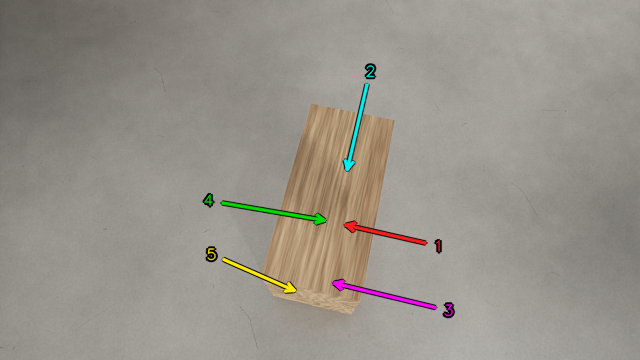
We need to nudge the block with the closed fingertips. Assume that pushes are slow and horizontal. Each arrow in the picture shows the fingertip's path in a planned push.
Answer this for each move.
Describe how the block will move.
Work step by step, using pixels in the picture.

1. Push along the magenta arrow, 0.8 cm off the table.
Center of mass: [331, 211]
Path: [435, 307] to [334, 283]
Looking along the push, its line passes 2.8 cm left of the center of mass.
Pushing on the left turns it clockwise.
Answer: It slides, and turns clockwise by about 35° (seen from above).
